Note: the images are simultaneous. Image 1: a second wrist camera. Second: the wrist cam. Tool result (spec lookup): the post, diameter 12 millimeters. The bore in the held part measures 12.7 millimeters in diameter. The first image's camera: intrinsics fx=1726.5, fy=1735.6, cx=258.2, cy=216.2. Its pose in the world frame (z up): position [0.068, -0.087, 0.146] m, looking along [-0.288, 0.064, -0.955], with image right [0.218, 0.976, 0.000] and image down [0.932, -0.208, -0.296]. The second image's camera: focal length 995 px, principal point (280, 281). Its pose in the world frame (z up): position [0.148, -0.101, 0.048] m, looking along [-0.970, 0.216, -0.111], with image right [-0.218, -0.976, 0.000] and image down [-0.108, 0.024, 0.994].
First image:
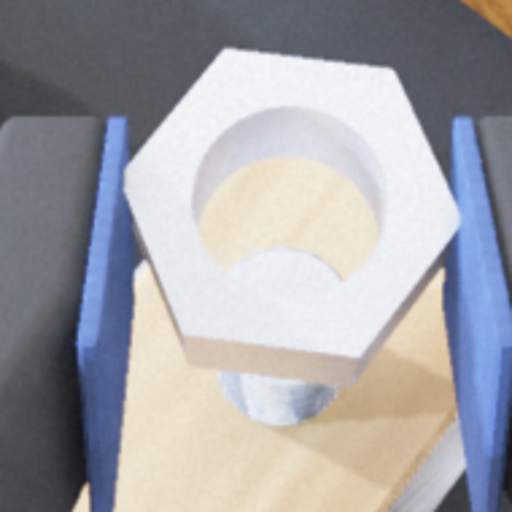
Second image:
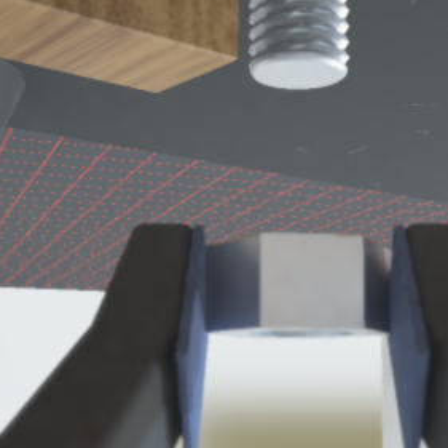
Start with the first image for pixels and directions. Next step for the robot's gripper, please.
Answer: It's lined up and straight, so guide it straight on.
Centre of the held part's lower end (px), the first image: (287, 242)
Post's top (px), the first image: (283, 314)
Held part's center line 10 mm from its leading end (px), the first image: (290, 200)
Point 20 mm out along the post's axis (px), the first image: (287, 245)
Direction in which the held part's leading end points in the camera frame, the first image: [0.00, 0.29, 0.96]
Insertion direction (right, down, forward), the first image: [0.00, 0.30, 0.96]
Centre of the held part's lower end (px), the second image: (298, 246)
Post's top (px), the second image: (298, 75)
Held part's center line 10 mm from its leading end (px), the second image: (299, 332)
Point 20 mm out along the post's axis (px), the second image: (298, 241)
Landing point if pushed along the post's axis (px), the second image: (298, 75)
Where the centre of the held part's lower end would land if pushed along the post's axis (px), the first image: (283, 314)

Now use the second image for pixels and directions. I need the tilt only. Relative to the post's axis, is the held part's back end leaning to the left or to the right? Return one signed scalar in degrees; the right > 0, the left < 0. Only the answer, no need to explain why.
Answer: 0
